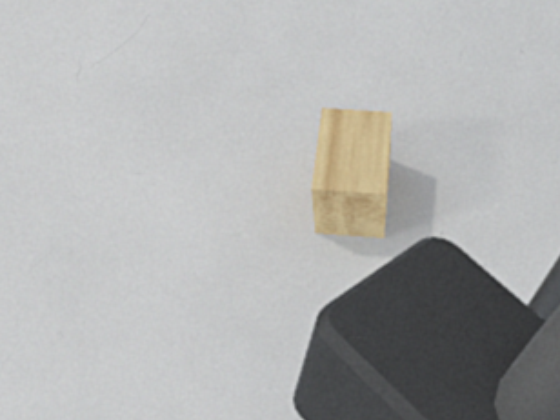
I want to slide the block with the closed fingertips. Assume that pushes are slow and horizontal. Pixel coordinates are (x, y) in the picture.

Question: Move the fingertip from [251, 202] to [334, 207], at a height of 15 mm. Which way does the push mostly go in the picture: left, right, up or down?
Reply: right

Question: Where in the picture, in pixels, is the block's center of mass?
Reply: [353, 173]

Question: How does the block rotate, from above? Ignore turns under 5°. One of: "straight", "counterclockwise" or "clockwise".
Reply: counterclockwise
